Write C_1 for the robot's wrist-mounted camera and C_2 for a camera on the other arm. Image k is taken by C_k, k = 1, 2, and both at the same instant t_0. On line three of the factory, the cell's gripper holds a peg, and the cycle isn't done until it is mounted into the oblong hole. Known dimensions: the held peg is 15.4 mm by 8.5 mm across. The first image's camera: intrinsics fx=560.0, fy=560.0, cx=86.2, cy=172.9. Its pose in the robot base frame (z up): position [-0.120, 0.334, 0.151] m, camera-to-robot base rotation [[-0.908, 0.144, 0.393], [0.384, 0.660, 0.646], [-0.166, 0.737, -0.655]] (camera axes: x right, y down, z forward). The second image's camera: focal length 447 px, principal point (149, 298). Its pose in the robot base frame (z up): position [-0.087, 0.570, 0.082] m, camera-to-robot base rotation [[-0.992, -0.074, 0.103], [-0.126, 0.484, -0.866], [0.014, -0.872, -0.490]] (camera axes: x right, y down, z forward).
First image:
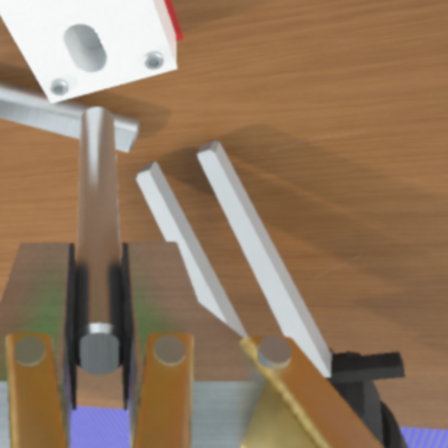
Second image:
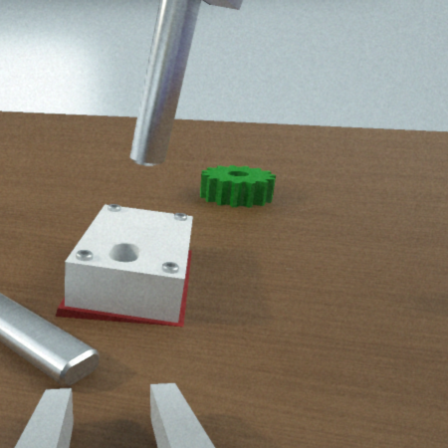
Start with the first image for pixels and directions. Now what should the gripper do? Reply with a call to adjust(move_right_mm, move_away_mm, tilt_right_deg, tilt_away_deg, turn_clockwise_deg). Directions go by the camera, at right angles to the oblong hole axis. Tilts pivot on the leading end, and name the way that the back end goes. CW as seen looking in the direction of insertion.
adjust(-6.2, 0.1, -4, 6, -21)
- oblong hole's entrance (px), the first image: (85, 49)
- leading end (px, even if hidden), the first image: (97, 129)
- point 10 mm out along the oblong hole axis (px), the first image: (82, 69)
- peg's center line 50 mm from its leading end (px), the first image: (98, 289)
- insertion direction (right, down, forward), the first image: [0.09, -0.72, 0.68]
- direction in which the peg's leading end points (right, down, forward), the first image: [0.01, -0.66, 0.75]
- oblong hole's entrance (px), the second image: (125, 251)
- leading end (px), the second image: (147, 162)
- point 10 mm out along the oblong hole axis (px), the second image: (127, 226)
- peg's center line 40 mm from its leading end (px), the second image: (176, 23)
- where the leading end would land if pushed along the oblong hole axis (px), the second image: (138, 256)
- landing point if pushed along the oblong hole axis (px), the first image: (106, 52)
